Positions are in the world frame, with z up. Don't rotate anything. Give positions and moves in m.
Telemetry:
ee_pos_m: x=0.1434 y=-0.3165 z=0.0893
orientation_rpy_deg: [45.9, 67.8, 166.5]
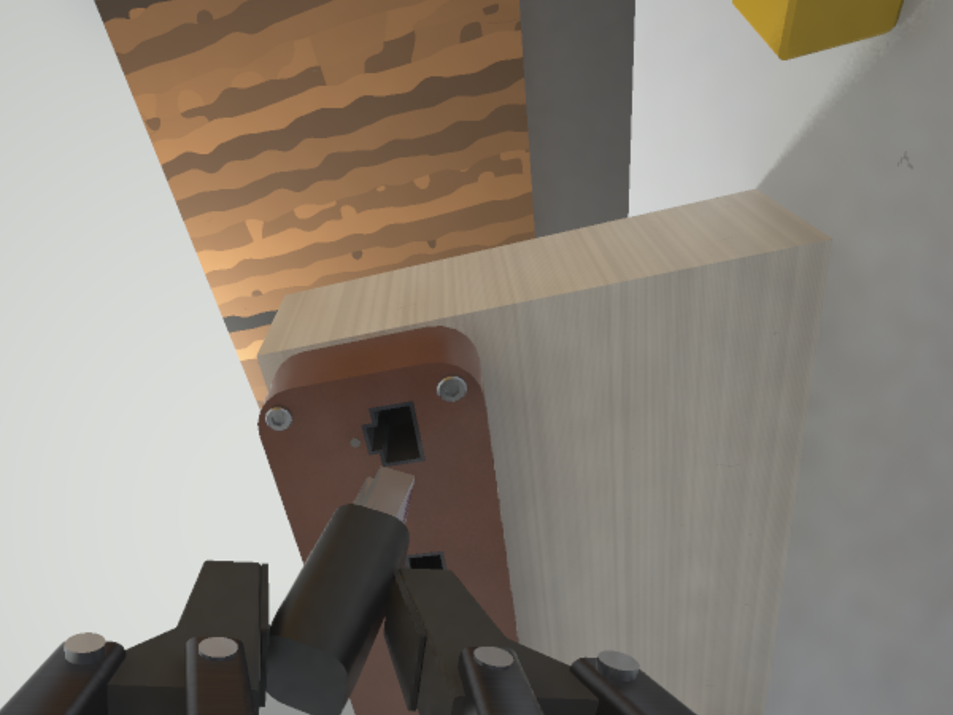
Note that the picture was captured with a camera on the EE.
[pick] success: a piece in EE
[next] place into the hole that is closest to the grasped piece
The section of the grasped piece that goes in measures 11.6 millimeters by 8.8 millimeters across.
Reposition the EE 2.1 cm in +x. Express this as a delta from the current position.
x=0.0210 y=0.0000 z=0.0000
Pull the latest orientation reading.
[45.9, 67.8, 166.5]
